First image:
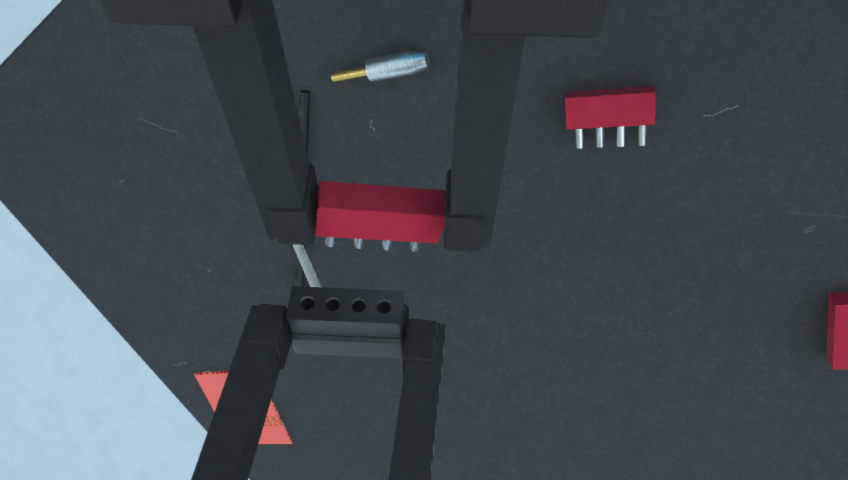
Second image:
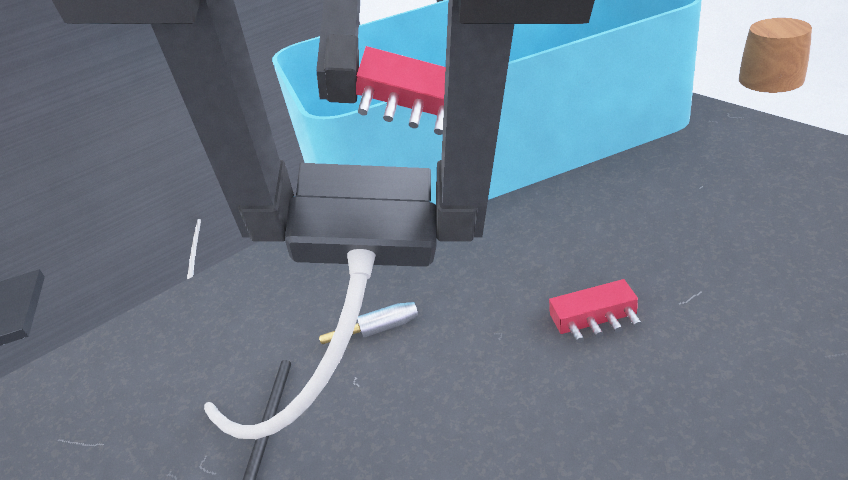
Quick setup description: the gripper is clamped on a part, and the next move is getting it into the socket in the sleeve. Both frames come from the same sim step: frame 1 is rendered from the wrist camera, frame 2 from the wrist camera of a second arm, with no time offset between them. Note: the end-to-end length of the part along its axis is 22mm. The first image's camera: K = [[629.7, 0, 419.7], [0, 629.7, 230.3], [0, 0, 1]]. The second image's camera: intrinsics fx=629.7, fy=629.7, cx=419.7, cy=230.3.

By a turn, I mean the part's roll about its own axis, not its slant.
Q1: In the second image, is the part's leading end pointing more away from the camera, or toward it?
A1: toward
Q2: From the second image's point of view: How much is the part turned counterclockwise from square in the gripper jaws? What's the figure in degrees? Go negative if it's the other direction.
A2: -6
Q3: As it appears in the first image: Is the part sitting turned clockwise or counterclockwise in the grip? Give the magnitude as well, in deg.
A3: counterclockwise, 6°
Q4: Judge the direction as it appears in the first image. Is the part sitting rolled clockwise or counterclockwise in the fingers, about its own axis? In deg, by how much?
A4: counterclockwise, 6°
